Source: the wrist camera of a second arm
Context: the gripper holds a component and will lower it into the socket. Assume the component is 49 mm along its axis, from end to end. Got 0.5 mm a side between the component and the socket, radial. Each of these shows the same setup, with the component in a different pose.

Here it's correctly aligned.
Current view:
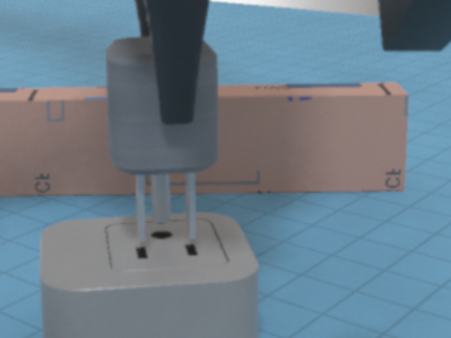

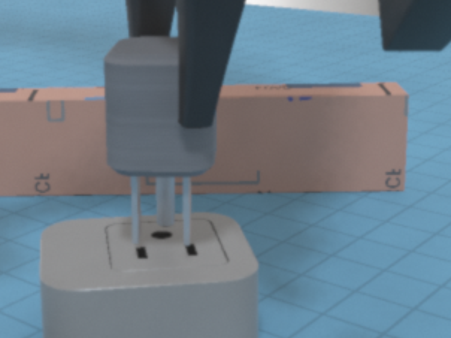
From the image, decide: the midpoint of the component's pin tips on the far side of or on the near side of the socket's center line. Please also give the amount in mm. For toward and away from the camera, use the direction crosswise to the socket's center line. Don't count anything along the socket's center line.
3.0 mm to the near side
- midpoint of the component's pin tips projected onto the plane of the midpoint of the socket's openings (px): (164, 248)
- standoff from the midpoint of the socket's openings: 4.2 mm

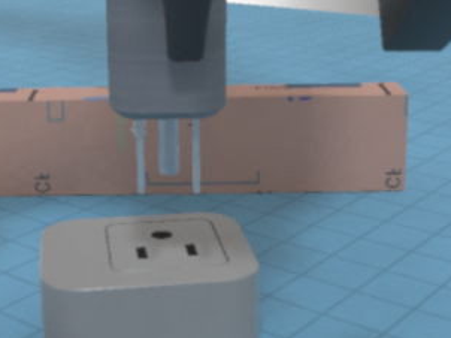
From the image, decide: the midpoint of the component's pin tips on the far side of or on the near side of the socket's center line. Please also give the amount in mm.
16.1 mm to the near side
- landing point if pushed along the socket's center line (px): (170, 269)
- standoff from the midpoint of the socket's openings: 22.4 mm

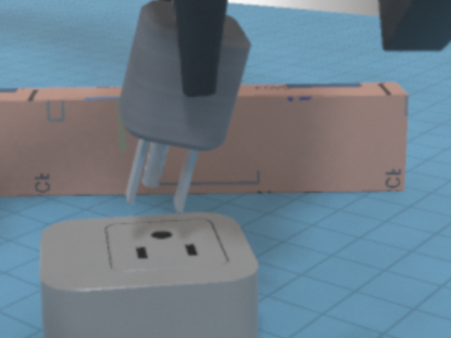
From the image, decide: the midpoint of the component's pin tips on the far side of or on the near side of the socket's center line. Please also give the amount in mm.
3.9 mm to the far side
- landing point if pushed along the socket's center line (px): (152, 238)
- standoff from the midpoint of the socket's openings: 12.0 mm

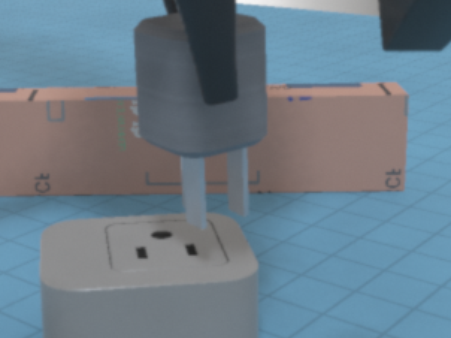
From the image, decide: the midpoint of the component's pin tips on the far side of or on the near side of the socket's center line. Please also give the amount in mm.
8.5 mm to the near side
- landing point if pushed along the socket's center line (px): (205, 256)
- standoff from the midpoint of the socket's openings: 11.4 mm

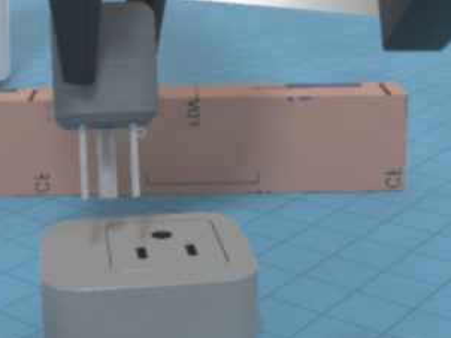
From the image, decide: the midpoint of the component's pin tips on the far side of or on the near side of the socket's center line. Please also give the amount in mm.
1.6 mm to the near side
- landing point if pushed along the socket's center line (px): (111, 247)
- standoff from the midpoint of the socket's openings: 13.1 mm

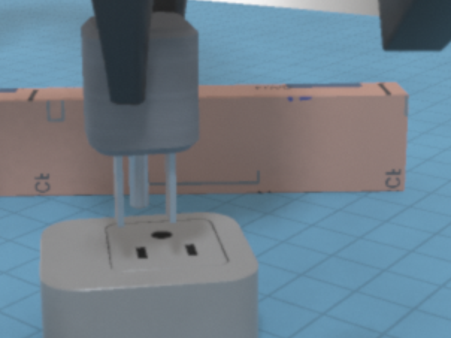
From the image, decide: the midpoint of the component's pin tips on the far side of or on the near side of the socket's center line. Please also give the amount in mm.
7.4 mm to the near side
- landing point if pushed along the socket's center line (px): (143, 255)
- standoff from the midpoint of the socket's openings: 11.1 mm

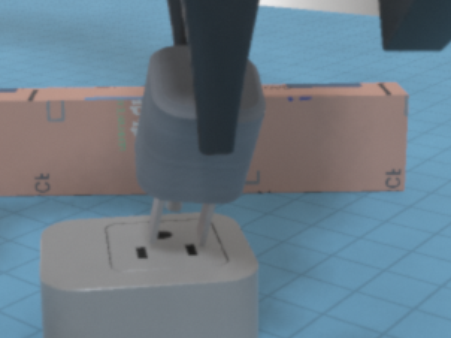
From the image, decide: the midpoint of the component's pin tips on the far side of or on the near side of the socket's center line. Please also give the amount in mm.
3.3 mm to the far side
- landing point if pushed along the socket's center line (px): (175, 238)
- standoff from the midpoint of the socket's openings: 4.4 mm
